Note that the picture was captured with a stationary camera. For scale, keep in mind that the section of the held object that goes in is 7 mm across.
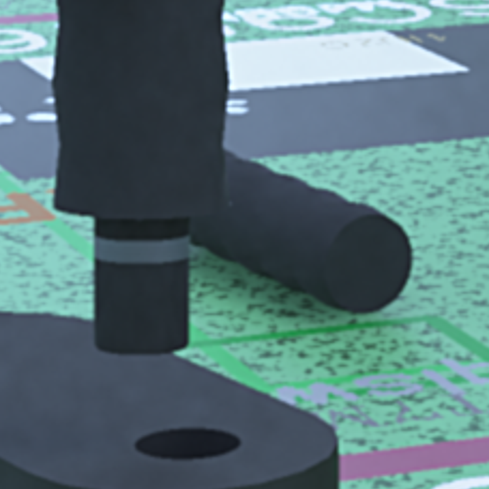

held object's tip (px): (142, 346)
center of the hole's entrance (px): (187, 443)
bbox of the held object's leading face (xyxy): [94, 337, 189, 355]
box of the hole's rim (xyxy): [134, 427, 240, 459]
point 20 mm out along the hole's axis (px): (182, 176)
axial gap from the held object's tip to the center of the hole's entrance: 7.1 mm
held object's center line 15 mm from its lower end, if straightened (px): (137, 145)
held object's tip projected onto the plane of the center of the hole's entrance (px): (144, 440)
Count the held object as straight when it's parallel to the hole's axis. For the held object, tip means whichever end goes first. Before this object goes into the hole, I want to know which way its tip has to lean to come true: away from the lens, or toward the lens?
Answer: Away from the lens
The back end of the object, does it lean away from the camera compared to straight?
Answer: Yes
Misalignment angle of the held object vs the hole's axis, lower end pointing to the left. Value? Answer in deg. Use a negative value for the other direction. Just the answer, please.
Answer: 1
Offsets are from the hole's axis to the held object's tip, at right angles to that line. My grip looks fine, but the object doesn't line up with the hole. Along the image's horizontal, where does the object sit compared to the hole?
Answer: To the left of it.
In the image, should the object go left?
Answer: No
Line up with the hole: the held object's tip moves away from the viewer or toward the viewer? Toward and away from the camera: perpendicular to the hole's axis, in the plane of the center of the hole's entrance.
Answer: toward
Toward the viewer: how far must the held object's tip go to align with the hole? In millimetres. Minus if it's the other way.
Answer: 1.0
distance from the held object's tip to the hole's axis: 3.3 mm
